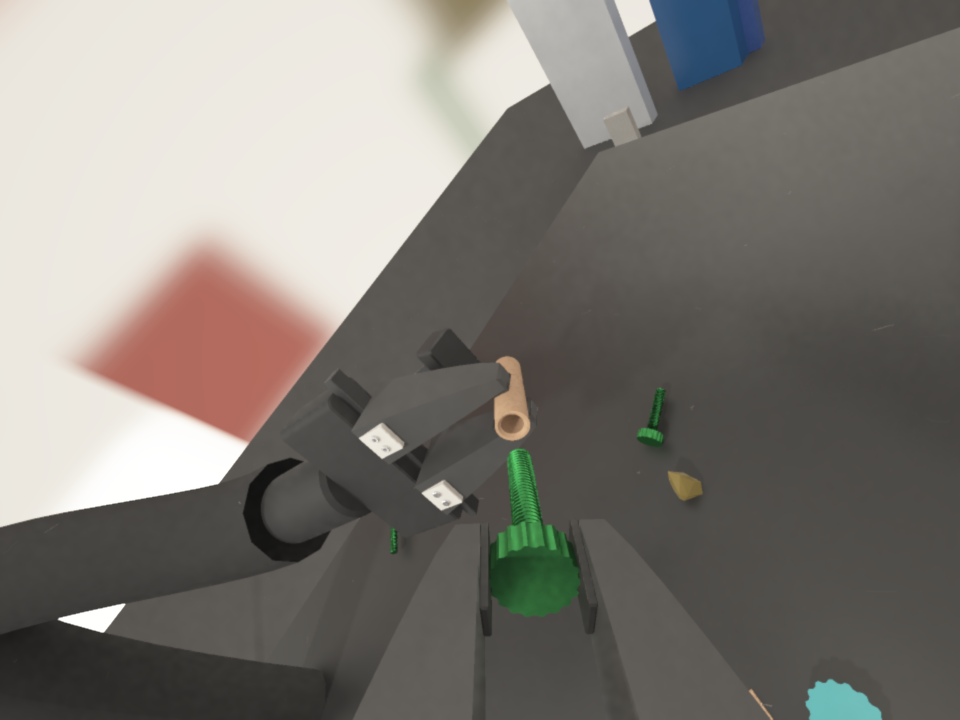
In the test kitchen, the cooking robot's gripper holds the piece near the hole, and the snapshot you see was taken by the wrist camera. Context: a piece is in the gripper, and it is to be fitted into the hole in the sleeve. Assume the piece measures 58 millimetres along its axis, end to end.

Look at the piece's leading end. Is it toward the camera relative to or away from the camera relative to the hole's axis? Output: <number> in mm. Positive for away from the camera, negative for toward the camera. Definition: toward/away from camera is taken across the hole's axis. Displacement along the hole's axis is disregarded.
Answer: 1

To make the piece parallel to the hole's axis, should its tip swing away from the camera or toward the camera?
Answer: toward

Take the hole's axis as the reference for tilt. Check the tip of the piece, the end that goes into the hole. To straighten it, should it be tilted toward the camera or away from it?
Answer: Toward the camera
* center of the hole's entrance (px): [512, 425]
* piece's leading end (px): [519, 458]
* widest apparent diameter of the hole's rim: 23 px
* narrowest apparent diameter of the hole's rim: 19 px
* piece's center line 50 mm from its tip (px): [531, 556]
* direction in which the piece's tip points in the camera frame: [0.03, -0.30, 0.95]
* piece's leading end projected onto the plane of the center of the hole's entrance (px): [515, 426]
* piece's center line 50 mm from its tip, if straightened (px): [531, 572]
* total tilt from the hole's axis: 7°
